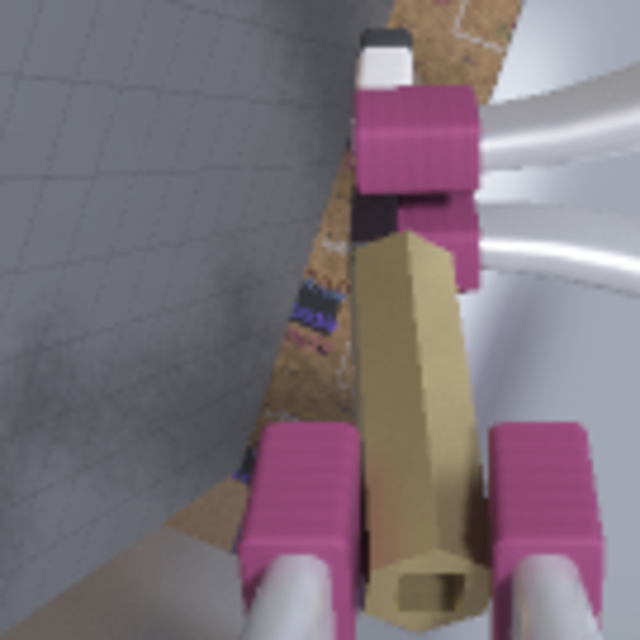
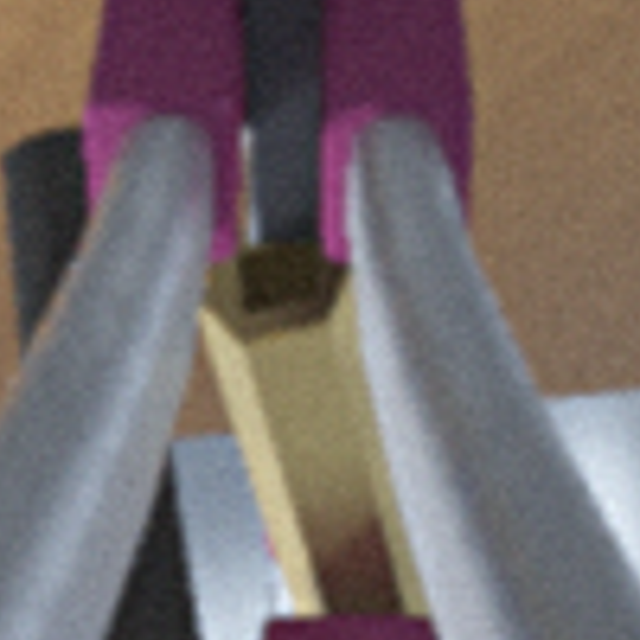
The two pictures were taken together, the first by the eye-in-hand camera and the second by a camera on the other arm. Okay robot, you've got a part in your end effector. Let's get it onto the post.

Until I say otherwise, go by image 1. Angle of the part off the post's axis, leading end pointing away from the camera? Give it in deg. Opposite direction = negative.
-11
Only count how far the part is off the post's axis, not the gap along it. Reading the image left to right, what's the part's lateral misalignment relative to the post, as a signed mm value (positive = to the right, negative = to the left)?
+4 mm
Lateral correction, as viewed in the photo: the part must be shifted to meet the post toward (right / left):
Left
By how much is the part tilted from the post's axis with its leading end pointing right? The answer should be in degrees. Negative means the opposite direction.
-5
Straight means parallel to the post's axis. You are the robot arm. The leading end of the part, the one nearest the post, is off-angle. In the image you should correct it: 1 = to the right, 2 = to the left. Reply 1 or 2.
1
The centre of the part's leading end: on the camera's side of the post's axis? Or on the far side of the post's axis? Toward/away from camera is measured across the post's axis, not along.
Camera's side
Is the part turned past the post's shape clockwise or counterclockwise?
clockwise
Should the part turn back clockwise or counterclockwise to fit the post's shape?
counterclockwise
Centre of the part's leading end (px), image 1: (399, 270)
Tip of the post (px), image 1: (372, 267)
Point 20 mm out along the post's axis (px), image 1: (365, 357)
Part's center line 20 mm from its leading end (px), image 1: (410, 386)
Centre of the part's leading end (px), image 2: (277, 274)
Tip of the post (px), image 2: (287, 222)
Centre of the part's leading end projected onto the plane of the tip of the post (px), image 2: (277, 258)
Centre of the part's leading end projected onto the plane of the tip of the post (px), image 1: (399, 262)
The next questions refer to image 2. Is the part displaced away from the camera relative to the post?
No
